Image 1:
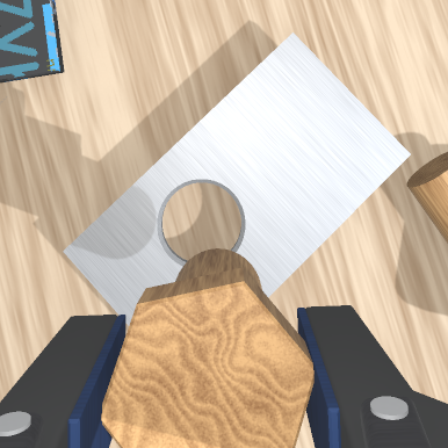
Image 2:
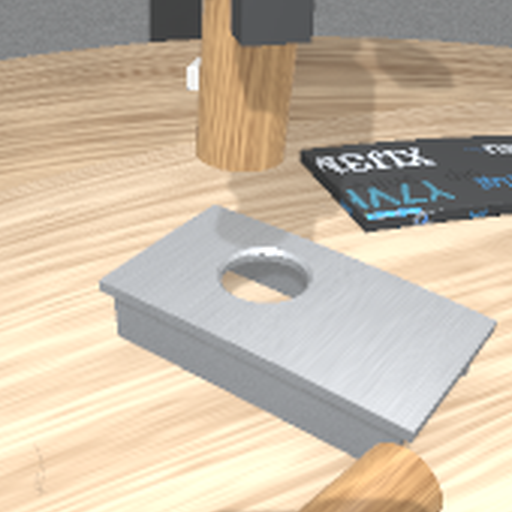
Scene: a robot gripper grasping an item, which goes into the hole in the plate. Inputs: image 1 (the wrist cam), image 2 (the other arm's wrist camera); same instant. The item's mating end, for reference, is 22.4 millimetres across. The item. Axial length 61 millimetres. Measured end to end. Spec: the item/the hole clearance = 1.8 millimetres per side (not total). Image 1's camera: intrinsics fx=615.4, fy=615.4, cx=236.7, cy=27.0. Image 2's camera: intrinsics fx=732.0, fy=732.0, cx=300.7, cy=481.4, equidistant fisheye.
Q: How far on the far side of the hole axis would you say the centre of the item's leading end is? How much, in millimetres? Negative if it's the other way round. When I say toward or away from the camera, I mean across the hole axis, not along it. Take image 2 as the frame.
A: -8.0
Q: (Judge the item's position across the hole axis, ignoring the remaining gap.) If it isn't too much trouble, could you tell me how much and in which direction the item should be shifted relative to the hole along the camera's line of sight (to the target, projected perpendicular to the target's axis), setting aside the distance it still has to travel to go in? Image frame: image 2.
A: 8.0 mm away from the camera
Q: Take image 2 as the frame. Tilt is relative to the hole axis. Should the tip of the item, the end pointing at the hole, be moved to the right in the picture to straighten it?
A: Yes
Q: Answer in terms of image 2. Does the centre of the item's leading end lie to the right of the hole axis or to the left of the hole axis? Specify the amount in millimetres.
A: 8.0 mm left
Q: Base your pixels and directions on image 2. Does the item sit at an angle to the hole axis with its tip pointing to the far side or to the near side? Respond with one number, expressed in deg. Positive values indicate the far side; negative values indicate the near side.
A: -1
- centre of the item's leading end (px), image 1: [217, 295]
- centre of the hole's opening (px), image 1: [201, 224]
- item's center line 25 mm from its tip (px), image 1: [215, 325]
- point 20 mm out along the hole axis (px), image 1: [198, 236]
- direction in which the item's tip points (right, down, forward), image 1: [-0.01, 0.18, 0.98]
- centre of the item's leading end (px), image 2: [240, 153]
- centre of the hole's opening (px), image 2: [264, 273]
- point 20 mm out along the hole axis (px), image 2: [267, 216]
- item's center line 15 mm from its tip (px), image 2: [244, 99]
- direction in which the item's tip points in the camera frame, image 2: [-0.11, 0.64, 0.76]
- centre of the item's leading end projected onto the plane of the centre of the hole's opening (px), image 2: [236, 289]
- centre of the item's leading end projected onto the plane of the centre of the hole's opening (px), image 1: [220, 254]
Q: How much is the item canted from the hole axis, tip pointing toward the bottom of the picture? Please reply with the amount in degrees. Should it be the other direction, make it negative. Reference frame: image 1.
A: 2
